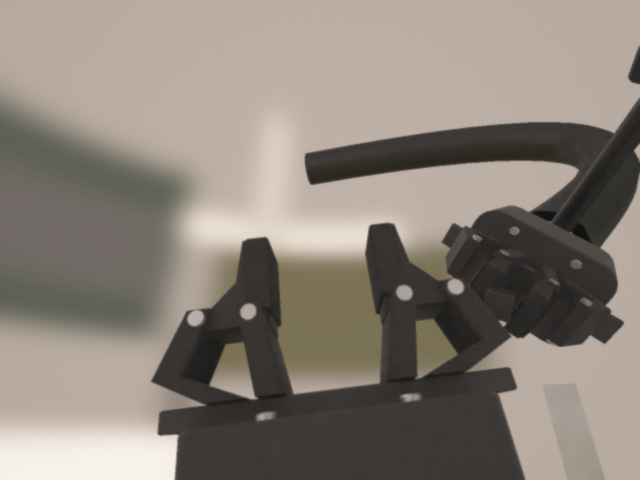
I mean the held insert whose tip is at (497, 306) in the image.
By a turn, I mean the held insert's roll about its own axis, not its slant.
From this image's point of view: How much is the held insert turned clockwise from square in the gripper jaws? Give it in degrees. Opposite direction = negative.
-20
